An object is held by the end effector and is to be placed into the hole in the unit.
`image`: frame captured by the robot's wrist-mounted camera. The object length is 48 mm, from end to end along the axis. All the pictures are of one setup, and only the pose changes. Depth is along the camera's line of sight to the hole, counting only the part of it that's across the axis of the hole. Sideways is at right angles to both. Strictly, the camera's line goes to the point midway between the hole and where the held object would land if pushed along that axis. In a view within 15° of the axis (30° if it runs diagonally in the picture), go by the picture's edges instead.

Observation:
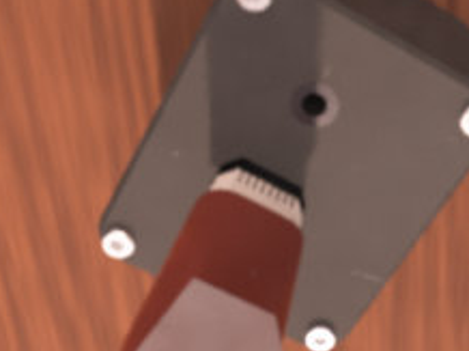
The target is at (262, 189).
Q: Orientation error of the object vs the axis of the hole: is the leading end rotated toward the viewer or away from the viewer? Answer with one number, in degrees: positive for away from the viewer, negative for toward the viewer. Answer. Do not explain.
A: 0

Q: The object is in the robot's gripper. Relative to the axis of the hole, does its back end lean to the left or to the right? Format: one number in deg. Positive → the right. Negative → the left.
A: 0

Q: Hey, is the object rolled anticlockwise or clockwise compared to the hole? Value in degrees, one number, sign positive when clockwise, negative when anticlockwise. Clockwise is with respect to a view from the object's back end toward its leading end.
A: 0

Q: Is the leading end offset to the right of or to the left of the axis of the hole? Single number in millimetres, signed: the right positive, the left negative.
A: 0

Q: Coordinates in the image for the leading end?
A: (258, 200)

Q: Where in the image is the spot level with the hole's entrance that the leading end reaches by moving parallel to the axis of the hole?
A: (262, 189)

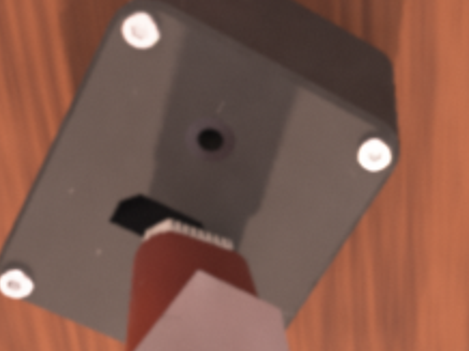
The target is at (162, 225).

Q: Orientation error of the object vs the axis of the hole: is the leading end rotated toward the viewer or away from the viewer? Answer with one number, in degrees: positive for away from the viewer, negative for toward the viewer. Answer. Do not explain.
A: 18

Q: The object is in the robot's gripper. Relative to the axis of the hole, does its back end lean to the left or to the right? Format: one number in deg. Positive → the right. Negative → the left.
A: 10

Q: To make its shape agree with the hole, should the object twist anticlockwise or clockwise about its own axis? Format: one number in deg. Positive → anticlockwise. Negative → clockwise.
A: -2

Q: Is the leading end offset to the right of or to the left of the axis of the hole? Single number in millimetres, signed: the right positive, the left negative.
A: 7

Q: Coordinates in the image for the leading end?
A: (191, 249)

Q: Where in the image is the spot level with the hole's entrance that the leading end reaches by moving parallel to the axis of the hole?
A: (194, 241)

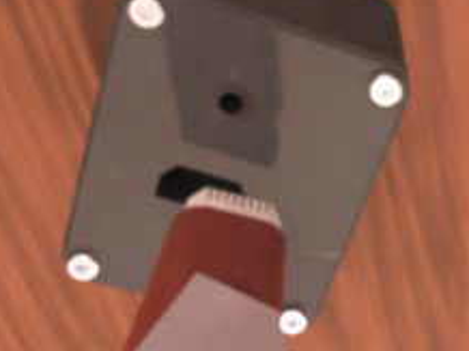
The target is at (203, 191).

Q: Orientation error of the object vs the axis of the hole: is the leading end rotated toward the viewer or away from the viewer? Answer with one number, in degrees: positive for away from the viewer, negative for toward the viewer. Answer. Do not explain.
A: 6

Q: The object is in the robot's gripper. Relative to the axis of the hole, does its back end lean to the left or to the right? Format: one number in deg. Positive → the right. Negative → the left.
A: 2

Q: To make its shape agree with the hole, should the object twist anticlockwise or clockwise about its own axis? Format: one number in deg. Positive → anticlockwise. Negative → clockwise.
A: -1

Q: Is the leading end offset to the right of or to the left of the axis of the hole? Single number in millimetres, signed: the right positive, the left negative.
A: 7

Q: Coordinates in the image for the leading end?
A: (233, 214)

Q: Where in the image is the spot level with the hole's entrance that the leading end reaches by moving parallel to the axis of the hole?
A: (242, 184)

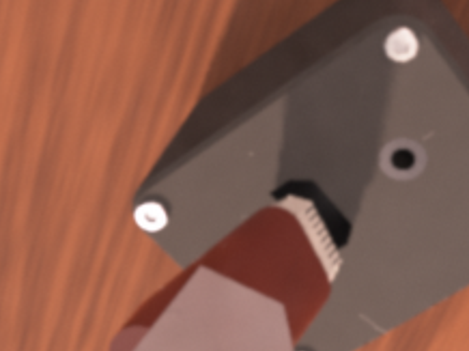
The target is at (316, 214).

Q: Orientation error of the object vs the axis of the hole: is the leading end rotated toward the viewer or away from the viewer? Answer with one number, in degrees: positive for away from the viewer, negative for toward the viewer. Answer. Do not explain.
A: 8

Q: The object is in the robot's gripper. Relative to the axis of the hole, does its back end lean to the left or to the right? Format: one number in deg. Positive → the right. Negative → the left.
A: -16

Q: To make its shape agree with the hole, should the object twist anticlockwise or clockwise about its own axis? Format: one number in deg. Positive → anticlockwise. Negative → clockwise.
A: 6

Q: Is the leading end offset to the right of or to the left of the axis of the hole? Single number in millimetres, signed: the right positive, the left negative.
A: 0

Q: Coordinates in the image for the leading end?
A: (308, 238)

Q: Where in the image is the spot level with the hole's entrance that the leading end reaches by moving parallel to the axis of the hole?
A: (311, 223)

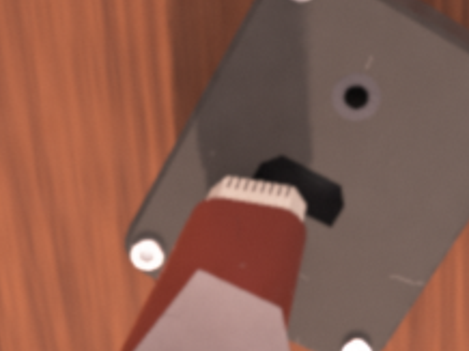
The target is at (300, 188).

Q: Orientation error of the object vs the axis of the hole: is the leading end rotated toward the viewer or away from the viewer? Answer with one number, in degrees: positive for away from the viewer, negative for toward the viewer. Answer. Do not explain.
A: -8

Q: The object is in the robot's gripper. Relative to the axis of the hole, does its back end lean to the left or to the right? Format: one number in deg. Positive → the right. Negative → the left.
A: -3

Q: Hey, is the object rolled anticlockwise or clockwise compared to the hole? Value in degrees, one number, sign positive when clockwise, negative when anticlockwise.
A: -21

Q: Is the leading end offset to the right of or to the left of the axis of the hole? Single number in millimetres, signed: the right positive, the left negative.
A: -7

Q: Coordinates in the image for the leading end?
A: (258, 200)

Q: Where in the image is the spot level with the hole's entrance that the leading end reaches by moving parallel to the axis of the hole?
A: (259, 197)

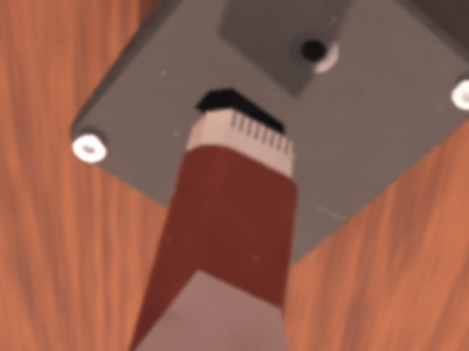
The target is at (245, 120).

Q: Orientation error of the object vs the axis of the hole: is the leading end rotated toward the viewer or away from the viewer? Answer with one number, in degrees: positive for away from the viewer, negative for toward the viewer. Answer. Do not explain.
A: -11

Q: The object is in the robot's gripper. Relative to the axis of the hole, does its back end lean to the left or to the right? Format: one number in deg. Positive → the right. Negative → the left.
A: 4

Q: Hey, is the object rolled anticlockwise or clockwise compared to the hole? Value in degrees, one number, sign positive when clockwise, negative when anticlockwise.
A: -2

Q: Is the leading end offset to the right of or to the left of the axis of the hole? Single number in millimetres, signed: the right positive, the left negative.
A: 2

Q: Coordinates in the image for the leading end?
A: (249, 136)

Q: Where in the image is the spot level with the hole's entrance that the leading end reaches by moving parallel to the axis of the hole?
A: (260, 100)

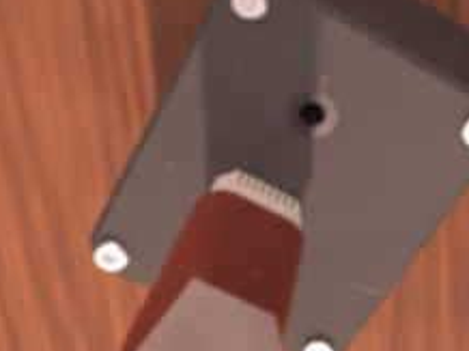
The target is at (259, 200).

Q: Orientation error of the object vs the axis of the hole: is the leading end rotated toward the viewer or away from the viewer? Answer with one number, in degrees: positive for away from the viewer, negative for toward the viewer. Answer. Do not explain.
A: 0

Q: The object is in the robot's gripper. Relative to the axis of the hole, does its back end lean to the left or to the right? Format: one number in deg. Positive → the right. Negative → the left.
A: 0

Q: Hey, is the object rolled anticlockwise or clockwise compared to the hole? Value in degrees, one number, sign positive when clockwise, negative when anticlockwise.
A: 0

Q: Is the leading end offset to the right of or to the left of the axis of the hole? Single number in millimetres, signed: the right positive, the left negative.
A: 0

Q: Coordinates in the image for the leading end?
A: (258, 201)

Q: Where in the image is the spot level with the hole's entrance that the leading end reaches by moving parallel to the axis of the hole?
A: (259, 200)

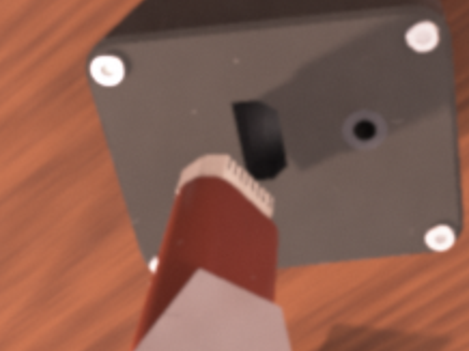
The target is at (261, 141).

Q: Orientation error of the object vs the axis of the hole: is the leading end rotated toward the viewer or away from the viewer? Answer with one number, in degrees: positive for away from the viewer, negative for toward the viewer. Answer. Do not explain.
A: -1

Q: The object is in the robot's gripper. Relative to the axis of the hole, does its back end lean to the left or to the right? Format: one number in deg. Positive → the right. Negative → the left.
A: 5

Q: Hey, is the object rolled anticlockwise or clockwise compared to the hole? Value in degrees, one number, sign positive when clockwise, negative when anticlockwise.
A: -31

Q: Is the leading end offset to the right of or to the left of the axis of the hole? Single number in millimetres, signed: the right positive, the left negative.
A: -2

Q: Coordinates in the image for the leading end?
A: (233, 188)

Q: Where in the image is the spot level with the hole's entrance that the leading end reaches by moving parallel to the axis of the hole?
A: (244, 156)
